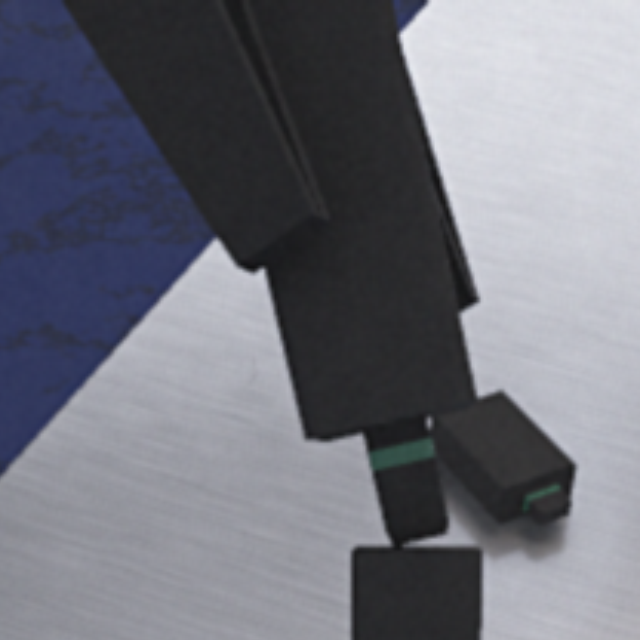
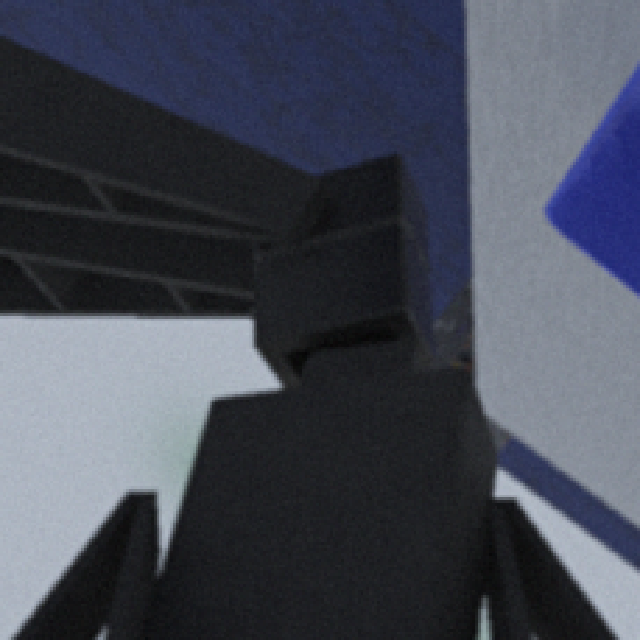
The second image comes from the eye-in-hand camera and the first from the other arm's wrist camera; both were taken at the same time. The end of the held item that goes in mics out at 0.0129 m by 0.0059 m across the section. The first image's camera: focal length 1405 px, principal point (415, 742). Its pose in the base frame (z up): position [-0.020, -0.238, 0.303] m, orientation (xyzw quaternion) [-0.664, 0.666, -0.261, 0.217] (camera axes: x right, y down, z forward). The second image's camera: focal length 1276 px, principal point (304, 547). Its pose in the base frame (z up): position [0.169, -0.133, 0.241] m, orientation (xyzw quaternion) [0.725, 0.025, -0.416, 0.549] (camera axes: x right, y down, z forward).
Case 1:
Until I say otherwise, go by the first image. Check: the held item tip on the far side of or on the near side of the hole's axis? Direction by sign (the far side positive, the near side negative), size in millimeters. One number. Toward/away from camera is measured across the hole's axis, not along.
+2.5
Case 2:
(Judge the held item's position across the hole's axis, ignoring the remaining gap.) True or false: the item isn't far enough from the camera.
False
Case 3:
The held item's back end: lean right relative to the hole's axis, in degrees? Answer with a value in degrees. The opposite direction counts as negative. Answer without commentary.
-13
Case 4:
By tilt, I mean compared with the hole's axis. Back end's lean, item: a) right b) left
b
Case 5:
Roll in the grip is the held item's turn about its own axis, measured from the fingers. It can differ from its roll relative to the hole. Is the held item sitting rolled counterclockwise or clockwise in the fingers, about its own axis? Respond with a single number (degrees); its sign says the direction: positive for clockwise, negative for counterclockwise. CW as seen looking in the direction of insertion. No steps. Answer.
-19
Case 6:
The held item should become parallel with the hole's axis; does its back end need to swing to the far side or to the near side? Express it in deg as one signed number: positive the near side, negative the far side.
-6
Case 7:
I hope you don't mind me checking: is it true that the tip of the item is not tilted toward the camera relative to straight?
Yes
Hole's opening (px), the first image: (416, 549)
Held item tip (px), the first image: (421, 537)
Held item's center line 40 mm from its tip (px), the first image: (321, 97)
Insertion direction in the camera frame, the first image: [0.00, 0.99, 0.10]
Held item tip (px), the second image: (367, 362)
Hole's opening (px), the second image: (345, 355)
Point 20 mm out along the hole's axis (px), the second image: (348, 509)
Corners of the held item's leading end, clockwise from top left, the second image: (313, 351), (409, 338), (422, 372), (327, 384)
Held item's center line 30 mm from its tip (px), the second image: (325, 572)
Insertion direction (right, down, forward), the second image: [0.00, -0.89, 0.46]
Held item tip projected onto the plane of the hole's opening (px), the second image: (367, 353)
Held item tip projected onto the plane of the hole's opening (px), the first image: (421, 550)
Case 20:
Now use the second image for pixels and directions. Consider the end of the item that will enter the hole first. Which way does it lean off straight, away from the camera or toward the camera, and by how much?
Away from the camera, 11°
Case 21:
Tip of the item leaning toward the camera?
No
